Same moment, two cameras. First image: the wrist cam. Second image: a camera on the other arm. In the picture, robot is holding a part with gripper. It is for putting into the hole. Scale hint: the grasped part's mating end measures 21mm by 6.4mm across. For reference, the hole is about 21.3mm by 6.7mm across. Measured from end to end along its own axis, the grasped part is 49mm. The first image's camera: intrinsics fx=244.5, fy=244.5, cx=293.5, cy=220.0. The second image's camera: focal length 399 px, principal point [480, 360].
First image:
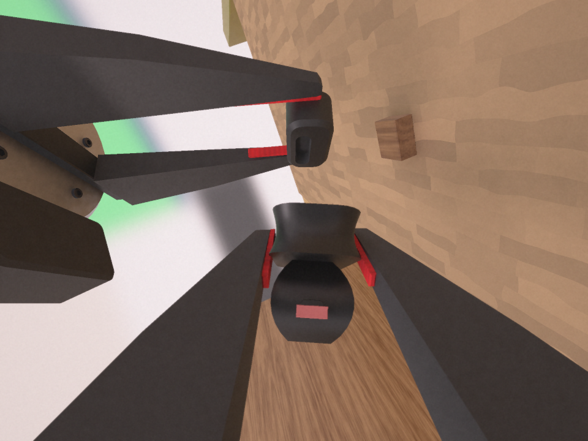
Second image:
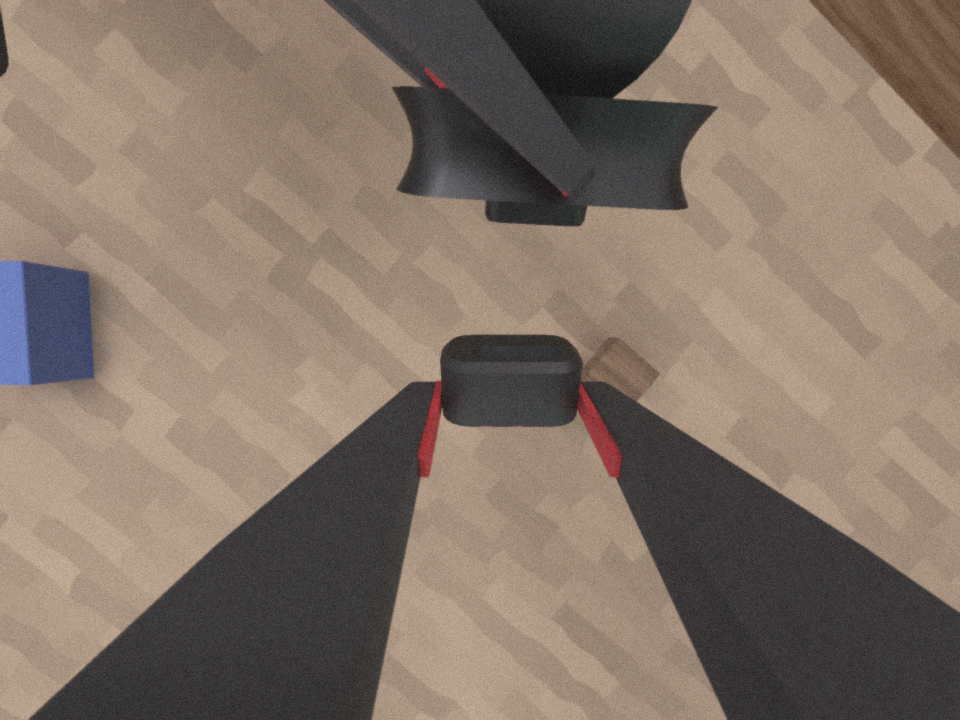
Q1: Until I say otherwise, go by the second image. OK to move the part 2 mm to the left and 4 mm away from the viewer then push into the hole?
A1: Not yet. That move goes the wrong way. Tilt the part's rear end 4 degrees to the left and 4 degrees away from the viewer, pivoting on its tip. Move the part 2 mm to the left and 4 mm toward the viewer. Then slide it straight in.
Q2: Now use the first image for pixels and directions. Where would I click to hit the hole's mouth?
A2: [302, 151]
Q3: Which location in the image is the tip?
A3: [313, 212]
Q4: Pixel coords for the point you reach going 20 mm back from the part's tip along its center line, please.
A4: [311, 259]
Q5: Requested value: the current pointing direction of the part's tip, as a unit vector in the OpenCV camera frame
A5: [0.06, -0.96, 0.28]
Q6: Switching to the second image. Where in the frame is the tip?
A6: [534, 221]
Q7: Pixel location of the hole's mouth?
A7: [517, 351]
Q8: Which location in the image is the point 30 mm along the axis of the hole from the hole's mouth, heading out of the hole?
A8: [523, 216]
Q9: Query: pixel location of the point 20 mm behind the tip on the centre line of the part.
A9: [547, 109]
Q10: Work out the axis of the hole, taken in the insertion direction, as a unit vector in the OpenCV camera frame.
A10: [0.00, 0.90, 0.44]
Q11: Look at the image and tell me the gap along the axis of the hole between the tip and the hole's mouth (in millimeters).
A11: 29 mm
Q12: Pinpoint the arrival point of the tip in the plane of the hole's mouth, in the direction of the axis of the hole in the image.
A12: [527, 345]
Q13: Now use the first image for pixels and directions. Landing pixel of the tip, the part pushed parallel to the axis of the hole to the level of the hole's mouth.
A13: [310, 154]
